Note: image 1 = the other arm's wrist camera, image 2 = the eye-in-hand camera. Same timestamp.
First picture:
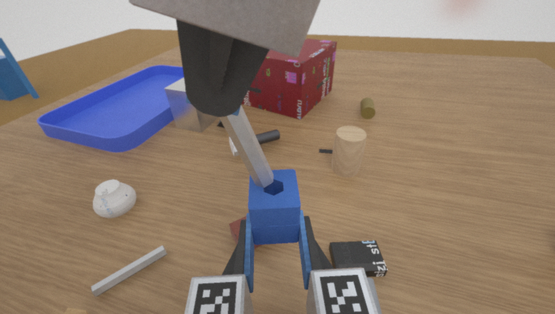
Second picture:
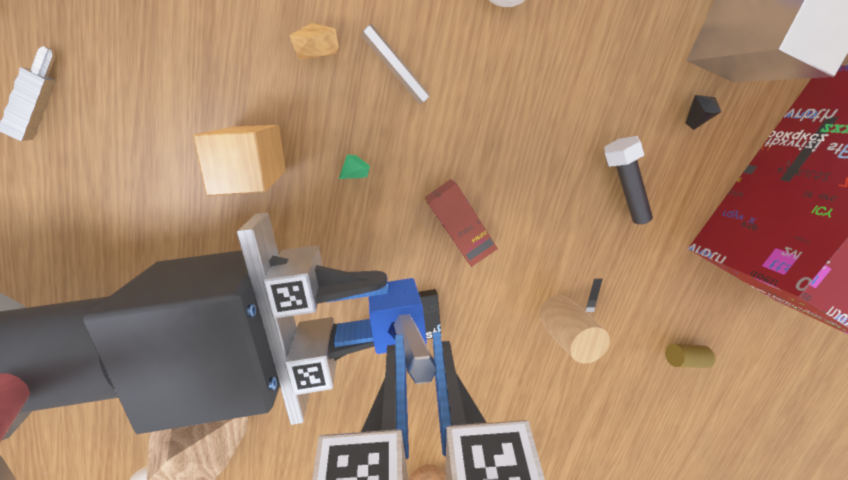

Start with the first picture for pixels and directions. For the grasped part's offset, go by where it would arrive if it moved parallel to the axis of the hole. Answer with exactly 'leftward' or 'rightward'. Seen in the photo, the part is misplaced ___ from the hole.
leftward
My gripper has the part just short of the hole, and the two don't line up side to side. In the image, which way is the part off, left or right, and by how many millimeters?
Left, 3 mm
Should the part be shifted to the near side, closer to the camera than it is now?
Yes
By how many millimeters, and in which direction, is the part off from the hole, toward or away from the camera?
3 mm away from the camera
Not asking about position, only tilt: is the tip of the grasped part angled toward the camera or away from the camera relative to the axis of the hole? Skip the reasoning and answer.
toward
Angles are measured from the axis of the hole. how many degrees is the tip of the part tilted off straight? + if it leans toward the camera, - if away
+3°
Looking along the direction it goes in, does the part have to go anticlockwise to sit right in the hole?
Yes
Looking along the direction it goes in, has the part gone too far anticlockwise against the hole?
No
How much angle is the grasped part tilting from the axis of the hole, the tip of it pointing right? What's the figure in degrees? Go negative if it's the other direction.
17
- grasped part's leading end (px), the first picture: (265, 181)
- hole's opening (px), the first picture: (273, 187)
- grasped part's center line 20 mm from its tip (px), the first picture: (246, 143)
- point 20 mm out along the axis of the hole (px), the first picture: (271, 147)
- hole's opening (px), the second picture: (398, 329)
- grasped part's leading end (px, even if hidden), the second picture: (404, 323)
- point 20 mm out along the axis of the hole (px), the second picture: (404, 361)
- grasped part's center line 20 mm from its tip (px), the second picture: (410, 338)
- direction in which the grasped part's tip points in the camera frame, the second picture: [-0.14, -0.03, 0.99]
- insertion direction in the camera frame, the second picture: [-0.14, -0.32, 0.94]
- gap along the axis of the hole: 1 mm
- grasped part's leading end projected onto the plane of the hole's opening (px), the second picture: (404, 322)
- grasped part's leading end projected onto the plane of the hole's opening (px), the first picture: (265, 182)
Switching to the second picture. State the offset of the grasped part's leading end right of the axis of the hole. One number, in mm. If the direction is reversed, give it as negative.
3
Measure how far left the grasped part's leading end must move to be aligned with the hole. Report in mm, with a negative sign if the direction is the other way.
3
